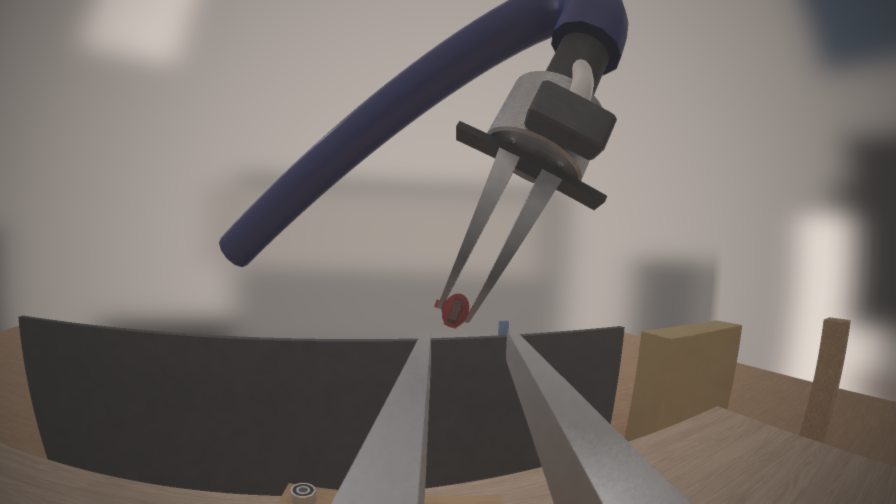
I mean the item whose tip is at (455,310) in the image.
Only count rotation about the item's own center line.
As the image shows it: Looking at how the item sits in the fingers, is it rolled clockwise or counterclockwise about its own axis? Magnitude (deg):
Counterclockwise, 7°
